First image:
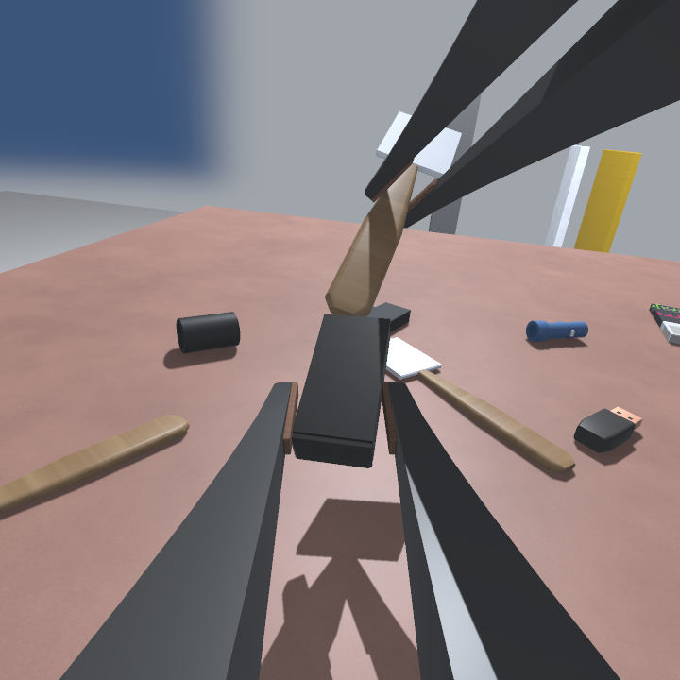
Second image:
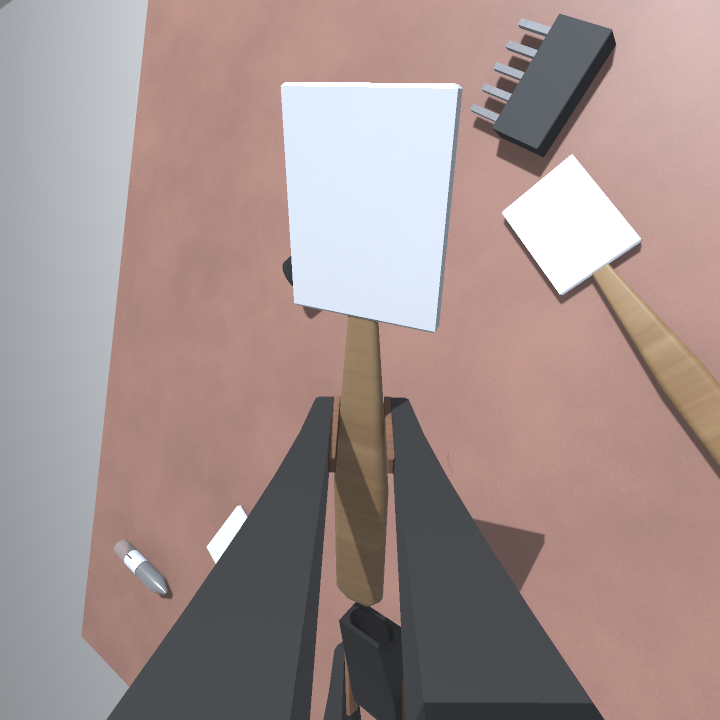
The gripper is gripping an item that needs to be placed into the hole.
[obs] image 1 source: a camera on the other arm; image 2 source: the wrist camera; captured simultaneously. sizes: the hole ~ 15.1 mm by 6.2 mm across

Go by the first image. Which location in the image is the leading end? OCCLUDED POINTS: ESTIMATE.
(343, 314)

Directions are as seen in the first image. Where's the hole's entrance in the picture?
(357, 327)

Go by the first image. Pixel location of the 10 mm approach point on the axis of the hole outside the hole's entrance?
(362, 302)

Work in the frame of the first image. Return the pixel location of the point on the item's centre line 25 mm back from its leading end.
(367, 260)

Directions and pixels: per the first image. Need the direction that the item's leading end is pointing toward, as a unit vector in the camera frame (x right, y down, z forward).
[-0.31, 0.71, -0.63]

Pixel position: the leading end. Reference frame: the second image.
(359, 597)

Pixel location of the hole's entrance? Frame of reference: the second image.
(372, 625)

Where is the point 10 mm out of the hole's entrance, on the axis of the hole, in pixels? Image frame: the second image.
(368, 600)

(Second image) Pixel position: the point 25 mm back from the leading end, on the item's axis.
(360, 537)

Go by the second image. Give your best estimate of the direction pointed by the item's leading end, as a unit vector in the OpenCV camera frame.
[-0.01, 0.87, 0.50]

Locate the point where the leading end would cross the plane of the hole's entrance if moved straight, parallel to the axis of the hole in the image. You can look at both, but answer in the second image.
(361, 612)

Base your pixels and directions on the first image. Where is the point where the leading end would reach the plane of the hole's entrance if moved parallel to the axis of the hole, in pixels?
(339, 329)

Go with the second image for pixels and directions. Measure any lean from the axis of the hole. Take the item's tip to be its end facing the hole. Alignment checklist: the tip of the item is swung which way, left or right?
left

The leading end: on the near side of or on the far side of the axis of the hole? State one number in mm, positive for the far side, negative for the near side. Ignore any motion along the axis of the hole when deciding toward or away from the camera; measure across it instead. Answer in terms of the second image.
5

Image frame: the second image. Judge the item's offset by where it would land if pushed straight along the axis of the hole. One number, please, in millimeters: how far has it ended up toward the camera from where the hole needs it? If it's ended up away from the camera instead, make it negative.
-5 mm

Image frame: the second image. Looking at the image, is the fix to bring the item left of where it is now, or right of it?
The fix is to bring it right.

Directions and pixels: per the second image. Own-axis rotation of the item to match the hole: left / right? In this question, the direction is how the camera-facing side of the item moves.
Left

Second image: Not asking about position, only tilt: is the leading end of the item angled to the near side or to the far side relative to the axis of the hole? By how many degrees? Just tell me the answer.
5.6° to the far side

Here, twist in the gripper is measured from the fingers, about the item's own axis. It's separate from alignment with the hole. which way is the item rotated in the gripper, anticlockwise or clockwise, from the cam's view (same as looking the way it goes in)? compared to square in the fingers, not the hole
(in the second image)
clockwise

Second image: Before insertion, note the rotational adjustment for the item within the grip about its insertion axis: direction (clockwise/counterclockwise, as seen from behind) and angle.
Counterclockwise, 24.5°

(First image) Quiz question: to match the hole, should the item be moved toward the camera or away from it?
Toward it

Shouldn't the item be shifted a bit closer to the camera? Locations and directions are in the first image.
Yes

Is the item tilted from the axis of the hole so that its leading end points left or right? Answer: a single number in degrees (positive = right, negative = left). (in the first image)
-8.2

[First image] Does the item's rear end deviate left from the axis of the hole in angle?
No
